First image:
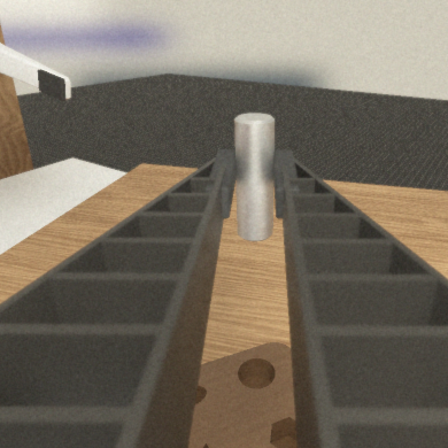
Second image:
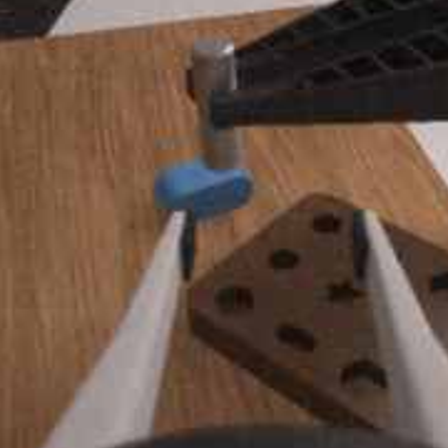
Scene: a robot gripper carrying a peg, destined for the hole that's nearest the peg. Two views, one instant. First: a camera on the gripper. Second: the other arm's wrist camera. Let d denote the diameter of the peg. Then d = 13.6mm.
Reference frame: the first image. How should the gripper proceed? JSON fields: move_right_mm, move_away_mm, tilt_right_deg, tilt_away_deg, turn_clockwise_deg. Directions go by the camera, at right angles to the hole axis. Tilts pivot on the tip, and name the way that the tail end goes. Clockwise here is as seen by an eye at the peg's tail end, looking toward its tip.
{"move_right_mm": 0.4, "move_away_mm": -1.0, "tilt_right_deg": 0, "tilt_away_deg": 0, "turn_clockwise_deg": 0}
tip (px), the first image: [255, 233]
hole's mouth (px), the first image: [256, 372]
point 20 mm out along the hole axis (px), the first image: [256, 337]
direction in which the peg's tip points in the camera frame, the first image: [0.00, 0.93, 0.38]
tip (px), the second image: [221, 162]
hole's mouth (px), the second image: [234, 300]
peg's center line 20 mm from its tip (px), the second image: [217, 113]
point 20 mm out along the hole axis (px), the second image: [232, 264]
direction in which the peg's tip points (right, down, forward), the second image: [0.02, 0.74, 0.67]
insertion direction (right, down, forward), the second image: [0.02, 0.74, 0.67]
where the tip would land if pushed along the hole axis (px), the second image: [233, 301]
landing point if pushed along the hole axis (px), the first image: [255, 371]
